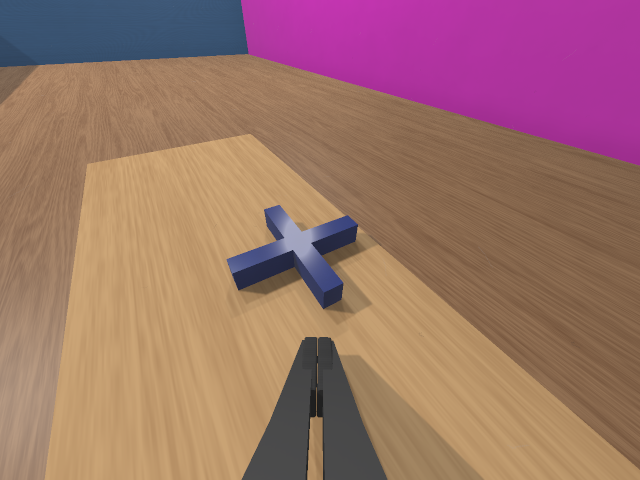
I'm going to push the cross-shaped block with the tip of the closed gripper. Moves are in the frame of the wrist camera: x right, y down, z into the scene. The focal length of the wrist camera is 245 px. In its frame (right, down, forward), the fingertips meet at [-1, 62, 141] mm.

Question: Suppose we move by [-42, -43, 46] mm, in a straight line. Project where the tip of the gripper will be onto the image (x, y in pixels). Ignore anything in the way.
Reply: [263, 263]

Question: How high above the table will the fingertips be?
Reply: 11 mm

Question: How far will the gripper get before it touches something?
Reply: About 64 mm

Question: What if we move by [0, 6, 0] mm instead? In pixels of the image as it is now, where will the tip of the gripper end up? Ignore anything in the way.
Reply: [317, 356]

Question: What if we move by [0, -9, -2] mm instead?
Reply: [318, 332]

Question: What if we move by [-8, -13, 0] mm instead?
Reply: [303, 325]

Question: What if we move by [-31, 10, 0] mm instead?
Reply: [263, 364]
